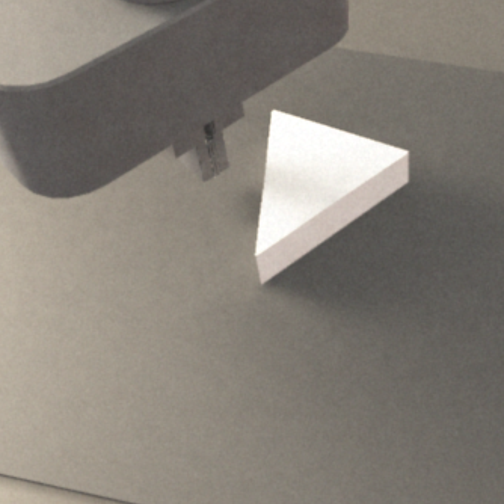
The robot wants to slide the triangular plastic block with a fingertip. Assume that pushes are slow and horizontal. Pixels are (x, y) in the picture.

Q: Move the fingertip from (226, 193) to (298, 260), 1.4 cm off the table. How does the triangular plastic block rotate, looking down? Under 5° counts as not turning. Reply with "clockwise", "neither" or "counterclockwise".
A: counterclockwise
